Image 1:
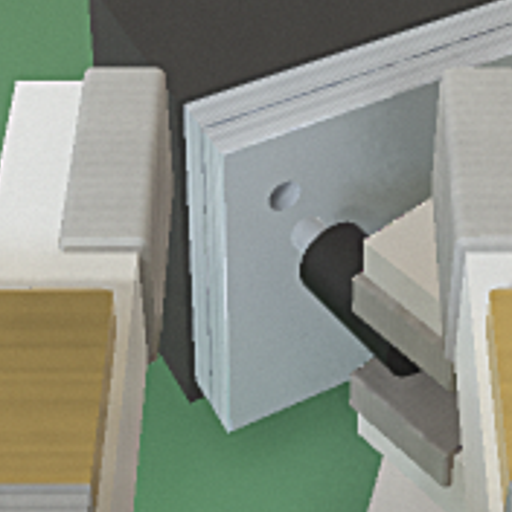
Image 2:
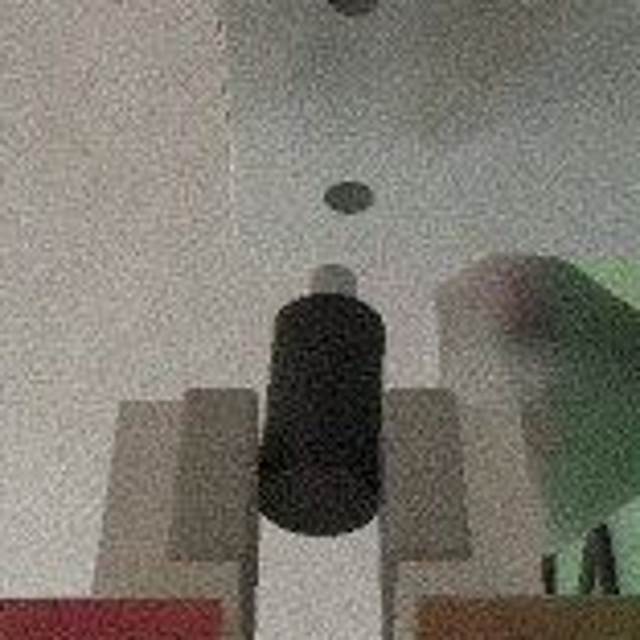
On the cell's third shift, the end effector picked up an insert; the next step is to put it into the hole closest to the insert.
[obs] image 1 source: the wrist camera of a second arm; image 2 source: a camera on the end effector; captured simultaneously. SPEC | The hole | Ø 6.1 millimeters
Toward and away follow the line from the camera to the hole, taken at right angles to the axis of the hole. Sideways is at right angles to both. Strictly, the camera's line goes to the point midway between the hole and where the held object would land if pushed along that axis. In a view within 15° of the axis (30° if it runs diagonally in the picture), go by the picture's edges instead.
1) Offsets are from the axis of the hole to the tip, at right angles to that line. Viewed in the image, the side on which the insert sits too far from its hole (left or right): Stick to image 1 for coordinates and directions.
Left

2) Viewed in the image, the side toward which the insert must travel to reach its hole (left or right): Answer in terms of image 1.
Right

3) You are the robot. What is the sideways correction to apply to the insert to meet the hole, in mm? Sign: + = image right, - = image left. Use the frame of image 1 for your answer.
+0.7 mm

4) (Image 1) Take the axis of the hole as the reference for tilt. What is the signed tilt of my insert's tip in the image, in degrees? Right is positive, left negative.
-7°

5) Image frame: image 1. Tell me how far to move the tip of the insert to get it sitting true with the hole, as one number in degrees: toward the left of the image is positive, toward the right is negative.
-7°

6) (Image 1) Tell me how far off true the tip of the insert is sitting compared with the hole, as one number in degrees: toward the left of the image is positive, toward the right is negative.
7°

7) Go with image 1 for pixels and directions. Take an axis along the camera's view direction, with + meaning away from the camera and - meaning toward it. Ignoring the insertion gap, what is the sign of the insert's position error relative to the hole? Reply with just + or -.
-

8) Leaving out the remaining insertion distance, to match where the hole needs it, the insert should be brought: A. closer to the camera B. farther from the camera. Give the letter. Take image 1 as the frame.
B
